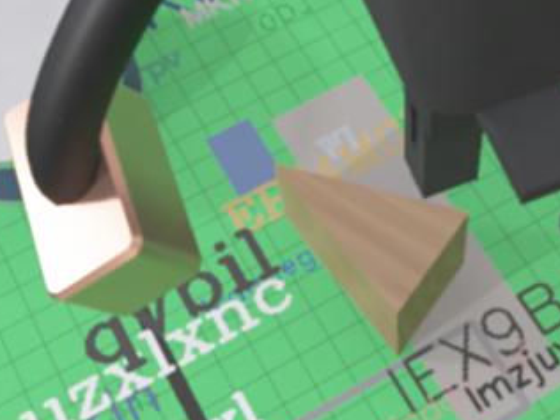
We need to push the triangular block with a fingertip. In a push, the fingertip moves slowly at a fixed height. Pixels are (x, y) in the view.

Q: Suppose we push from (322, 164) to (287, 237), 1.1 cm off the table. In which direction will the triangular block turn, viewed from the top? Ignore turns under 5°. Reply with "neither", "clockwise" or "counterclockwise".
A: counterclockwise
